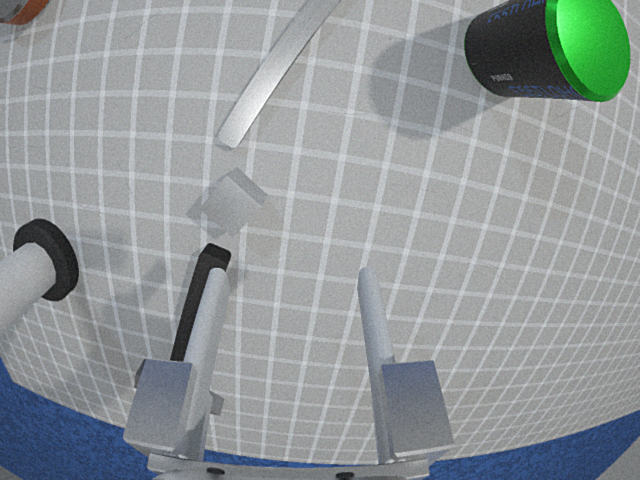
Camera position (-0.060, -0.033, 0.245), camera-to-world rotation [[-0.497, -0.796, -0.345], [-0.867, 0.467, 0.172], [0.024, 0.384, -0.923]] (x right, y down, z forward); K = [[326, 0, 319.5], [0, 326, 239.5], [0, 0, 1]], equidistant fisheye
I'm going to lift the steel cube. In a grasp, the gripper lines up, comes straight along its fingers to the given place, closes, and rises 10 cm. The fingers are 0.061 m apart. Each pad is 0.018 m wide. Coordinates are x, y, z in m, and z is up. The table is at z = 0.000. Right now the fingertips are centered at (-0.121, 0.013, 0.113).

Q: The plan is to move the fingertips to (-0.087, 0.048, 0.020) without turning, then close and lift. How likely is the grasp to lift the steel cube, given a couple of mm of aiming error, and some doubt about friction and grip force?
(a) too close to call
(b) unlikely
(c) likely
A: c

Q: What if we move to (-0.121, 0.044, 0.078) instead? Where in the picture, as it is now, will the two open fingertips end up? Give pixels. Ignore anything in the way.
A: (201, 274) and (301, 274)

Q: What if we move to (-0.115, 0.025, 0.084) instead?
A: (217, 256) and (326, 255)

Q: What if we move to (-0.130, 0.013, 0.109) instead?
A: (241, 291) and (365, 290)

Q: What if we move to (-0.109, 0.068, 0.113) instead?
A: (140, 306) and (247, 310)
